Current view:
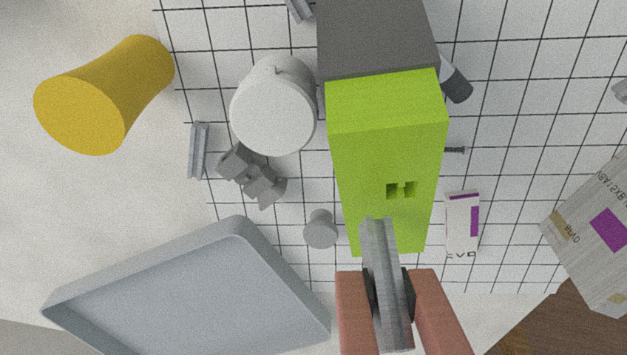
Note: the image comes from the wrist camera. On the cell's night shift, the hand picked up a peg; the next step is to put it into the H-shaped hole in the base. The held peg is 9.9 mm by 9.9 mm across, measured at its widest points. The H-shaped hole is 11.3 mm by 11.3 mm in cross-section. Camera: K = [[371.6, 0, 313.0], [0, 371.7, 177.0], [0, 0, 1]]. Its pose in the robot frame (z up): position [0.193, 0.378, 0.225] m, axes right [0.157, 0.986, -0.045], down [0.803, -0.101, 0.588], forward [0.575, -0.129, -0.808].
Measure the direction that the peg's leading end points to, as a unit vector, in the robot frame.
[-0.43, -0.04, -0.90]
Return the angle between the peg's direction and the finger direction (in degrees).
37
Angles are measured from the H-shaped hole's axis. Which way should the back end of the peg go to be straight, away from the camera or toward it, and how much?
Toward the camera, 6 degrees.
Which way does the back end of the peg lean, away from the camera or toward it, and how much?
Away from the camera, 6 degrees.
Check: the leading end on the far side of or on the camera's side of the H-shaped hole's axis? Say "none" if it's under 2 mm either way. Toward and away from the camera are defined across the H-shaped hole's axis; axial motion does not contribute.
Far side
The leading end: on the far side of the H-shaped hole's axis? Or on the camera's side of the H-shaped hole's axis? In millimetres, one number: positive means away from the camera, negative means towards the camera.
7.0
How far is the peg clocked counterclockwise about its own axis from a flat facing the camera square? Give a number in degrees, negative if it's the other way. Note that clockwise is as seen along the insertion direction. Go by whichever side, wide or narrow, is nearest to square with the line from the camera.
-22
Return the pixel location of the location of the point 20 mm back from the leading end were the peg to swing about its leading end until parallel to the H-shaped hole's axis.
(380, 272)
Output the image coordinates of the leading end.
(374, 220)
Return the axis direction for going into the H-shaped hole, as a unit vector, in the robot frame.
[-0.34, 0.00, -0.94]
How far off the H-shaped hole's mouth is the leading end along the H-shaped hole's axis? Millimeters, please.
7.2 mm
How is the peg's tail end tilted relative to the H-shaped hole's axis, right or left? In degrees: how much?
2° right
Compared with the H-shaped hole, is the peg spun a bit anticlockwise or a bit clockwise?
clockwise
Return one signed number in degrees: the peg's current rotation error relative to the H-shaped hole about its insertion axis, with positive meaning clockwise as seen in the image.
20
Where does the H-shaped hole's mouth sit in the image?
(401, 190)
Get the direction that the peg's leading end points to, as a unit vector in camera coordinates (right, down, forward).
[-0.07, -0.87, 0.49]
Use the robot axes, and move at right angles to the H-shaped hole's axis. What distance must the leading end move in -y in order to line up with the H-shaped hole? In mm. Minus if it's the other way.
-10.9
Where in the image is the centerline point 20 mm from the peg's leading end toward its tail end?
(382, 273)
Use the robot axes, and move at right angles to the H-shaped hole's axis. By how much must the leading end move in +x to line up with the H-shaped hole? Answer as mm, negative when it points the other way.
-7.3
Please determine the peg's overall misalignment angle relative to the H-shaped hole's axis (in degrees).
6
